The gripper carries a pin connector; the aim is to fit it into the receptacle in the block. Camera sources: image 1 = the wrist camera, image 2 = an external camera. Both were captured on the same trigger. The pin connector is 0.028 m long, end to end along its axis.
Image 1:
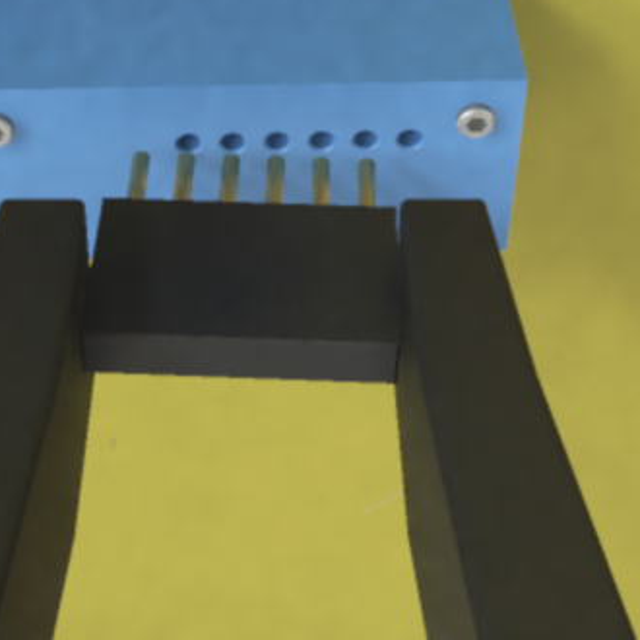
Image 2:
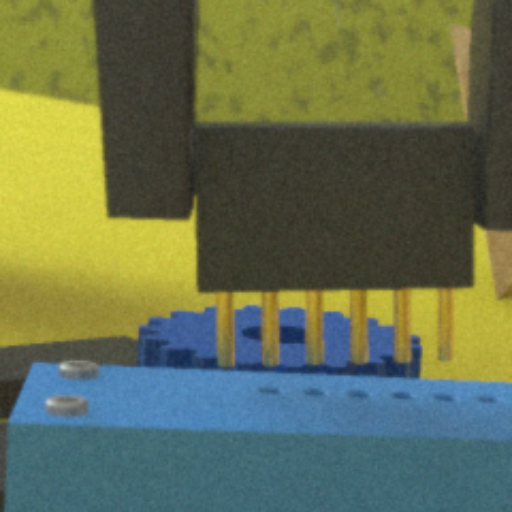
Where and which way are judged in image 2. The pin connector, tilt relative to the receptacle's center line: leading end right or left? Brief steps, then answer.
Leading end at x=337, y=362
20 mm back along its center line: x=335, y=193
If it were straight, that would be at x=347, y=194
The difference has a component of 12.4 px left
At about 8.77 px/mm, that's 12.4 / 8.77 = 1.4 mm
Its back end leans asin(1.4 / 20) = 4° that way, so its leading end points right
Answer: Right

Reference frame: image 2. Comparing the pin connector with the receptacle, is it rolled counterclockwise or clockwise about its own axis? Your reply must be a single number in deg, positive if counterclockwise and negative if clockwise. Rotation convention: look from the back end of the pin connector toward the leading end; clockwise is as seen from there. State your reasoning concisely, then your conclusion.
Across its leading end, its midline runs from x=220, y=365 to x=451, y=359
Matched to the receptacle, that would run from x=220, y=365 to x=451, y=359
So it's rolled about 0°
Answer: 0

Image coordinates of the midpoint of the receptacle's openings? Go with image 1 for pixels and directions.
x=299, y=142

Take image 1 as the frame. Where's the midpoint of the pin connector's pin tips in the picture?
x=253, y=160

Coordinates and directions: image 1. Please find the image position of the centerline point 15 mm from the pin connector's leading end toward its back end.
x=246, y=260

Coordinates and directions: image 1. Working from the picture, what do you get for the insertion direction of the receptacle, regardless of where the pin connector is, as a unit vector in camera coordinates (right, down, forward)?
[-0.03, -0.59, 0.81]

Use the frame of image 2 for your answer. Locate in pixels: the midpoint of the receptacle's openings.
x=381, y=394

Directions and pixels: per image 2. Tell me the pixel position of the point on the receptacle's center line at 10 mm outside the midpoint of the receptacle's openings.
x=387, y=312

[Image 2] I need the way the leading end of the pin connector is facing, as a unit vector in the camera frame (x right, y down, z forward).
[-0.02, 0.98, 0.19]

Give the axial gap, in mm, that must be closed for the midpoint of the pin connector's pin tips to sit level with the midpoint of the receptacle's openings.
3.6 mm

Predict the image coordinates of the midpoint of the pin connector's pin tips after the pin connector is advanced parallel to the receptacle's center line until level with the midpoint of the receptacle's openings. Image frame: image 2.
x=335, y=391

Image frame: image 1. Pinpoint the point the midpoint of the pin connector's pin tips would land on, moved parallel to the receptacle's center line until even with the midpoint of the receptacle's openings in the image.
x=253, y=139

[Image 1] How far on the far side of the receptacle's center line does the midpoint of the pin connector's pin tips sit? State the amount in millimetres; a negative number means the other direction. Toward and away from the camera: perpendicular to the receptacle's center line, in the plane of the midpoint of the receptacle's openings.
-0.9

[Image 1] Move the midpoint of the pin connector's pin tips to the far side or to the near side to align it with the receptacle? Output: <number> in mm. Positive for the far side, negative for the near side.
+0.9
